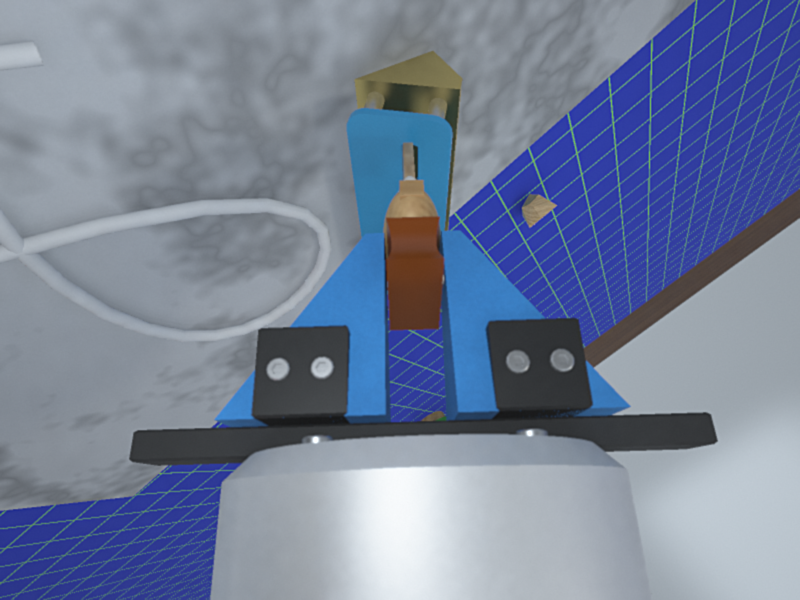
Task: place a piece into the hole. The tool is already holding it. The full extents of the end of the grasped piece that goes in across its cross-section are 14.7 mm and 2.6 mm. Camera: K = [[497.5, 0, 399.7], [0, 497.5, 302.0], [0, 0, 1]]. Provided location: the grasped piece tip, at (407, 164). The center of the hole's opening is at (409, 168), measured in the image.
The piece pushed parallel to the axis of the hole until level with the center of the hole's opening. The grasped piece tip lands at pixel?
(410, 155)
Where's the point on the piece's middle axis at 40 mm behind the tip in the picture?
(413, 268)
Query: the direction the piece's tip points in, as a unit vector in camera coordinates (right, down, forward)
[-0.02, -0.77, 0.64]
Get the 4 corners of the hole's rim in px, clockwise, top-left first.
(401, 144), (417, 146), (417, 189), (402, 188)
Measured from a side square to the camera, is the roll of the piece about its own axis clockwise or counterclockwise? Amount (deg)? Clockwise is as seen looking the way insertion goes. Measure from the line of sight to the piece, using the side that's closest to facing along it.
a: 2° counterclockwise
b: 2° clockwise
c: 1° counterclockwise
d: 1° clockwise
b
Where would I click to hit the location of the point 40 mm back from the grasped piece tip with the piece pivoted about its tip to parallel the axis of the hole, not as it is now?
(378, 282)
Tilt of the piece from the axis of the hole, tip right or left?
Left
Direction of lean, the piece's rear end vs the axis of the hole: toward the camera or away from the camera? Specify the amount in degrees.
Toward, 11°
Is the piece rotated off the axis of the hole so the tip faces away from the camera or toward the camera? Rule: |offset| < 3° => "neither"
Away
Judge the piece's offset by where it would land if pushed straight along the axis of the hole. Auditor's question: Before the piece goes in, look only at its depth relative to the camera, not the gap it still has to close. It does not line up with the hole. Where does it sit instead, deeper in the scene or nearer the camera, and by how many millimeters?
Nearer the camera, 4.9 mm
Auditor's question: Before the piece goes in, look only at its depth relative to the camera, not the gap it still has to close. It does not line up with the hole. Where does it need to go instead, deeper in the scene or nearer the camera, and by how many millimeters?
Deeper in the scene, 4.9 mm
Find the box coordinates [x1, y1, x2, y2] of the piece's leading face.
[403, 142, 412, 185]
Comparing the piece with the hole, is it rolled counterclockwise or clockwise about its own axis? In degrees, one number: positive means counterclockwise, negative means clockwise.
0
